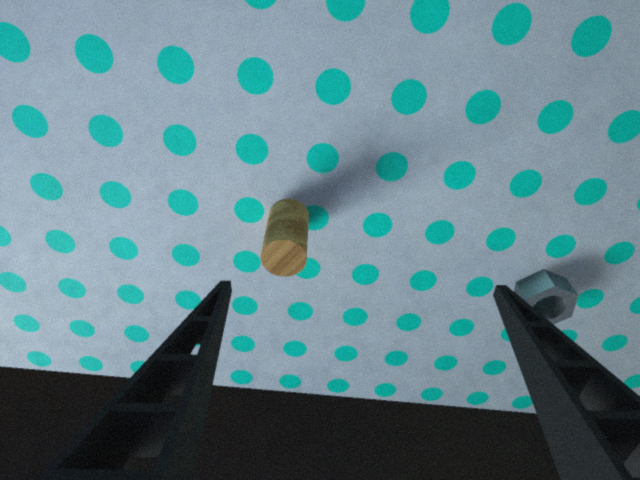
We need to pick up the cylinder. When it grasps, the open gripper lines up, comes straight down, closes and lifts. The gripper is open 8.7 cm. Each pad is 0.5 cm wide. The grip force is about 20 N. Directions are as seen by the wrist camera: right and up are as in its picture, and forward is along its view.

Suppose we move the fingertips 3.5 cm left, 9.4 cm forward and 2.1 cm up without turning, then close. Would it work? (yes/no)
yes

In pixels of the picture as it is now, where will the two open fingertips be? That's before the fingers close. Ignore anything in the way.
(202, 229) and (362, 231)

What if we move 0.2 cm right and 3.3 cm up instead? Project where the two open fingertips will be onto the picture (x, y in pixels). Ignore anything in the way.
(238, 186) and (501, 190)

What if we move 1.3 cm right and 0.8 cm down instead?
(269, 308) and (532, 313)

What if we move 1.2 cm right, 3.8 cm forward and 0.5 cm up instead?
(278, 263) and (486, 266)

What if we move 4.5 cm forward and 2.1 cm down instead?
(252, 323) and (453, 326)
